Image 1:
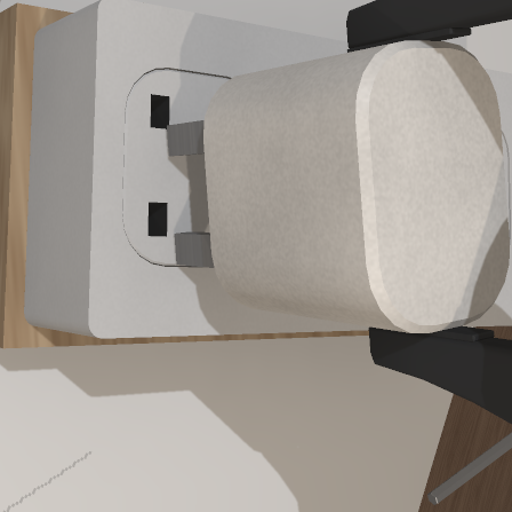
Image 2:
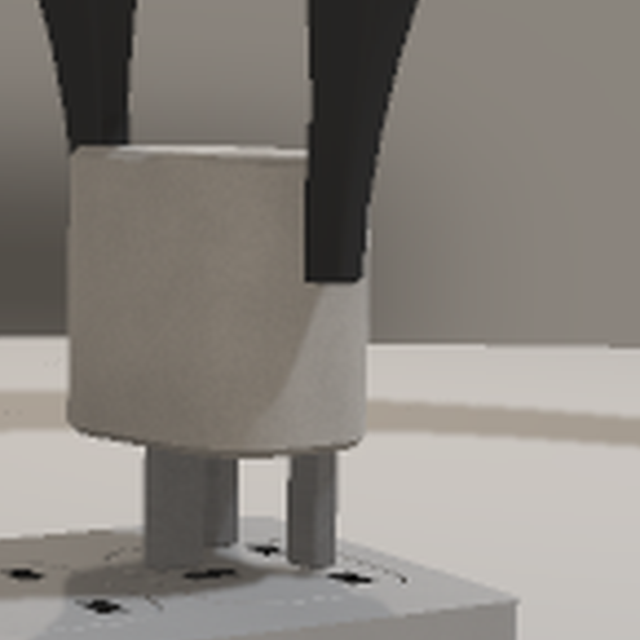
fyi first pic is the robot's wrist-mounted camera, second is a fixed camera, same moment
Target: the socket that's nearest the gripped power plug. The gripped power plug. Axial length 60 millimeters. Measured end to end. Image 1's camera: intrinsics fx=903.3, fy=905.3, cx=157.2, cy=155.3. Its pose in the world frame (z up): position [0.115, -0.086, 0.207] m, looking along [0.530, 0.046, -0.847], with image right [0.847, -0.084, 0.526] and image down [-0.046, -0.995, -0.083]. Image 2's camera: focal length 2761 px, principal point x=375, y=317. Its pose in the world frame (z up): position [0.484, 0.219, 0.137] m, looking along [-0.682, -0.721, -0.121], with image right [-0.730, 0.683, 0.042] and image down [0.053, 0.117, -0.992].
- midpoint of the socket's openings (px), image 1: x=197, y=168
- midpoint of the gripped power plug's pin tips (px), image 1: x=216, y=190
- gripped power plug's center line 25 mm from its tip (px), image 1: x=293, y=188
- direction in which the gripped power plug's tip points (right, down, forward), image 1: [-0.52, 0.05, 0.85]
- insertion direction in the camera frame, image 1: [-0.53, 0.08, 0.85]
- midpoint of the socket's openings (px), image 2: x=254, y=569
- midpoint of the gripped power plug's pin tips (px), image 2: x=212, y=561
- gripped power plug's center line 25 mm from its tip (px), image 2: x=215, y=392
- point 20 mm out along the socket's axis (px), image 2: x=259, y=434
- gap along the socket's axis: 1 mm
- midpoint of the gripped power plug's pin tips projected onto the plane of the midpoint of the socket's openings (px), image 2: x=212, y=566
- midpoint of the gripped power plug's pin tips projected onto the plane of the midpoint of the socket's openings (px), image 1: x=214, y=191

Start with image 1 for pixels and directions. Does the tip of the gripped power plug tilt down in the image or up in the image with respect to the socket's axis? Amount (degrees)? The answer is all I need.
up, 2 degrees

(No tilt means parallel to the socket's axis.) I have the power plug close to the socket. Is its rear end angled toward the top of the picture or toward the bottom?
Bottom

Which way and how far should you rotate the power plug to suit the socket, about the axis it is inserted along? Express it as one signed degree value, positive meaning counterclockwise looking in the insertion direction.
-7°

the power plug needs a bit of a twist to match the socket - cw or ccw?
cw

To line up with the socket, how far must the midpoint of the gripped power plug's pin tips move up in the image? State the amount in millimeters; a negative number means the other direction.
5

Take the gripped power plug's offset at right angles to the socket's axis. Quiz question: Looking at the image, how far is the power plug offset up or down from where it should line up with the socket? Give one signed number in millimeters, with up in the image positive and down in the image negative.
-5 mm

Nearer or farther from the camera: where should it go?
nearer

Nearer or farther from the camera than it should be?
farther

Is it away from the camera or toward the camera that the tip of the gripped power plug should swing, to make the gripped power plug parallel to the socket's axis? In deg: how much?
0 degrees

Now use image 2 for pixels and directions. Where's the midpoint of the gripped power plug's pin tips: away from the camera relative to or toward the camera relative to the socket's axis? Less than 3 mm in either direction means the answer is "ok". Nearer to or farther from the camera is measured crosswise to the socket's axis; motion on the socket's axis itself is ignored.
ok

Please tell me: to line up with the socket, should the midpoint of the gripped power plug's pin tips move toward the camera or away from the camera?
toward
